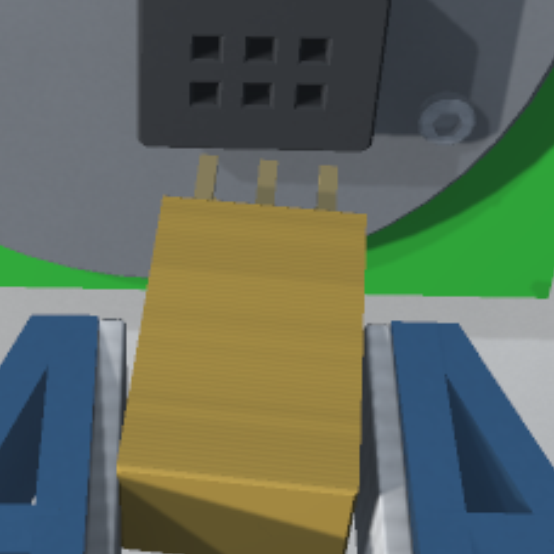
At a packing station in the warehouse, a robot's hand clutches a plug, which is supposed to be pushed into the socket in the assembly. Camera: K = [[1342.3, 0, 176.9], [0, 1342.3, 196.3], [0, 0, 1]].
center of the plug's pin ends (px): (266, 187)
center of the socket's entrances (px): (259, 73)
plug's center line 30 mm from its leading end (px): (236, 489)
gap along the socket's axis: 16.1 mm
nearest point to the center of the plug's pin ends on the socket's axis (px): (267, 173)
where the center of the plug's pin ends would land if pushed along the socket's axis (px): (259, 86)
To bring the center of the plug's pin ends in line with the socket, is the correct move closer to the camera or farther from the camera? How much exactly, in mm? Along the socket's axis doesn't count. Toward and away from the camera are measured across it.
closer, 1.5 mm
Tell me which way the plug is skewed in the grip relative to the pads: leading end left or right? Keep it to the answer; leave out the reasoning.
right
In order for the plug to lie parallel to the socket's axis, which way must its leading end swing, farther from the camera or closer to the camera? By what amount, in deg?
farther, 9 deg
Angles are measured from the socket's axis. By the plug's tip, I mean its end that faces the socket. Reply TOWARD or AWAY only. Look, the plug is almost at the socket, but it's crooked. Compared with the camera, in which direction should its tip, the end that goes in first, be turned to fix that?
AWAY
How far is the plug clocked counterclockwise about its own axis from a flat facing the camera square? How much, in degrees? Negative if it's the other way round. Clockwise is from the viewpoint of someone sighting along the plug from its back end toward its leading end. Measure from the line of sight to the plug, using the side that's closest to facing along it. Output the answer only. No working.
1
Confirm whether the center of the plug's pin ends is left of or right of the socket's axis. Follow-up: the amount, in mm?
left, 0.1 mm
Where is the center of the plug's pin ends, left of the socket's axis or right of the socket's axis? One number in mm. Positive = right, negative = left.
-0.1
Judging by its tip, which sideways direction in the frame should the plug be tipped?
Left
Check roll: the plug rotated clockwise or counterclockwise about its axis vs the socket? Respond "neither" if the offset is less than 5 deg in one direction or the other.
neither
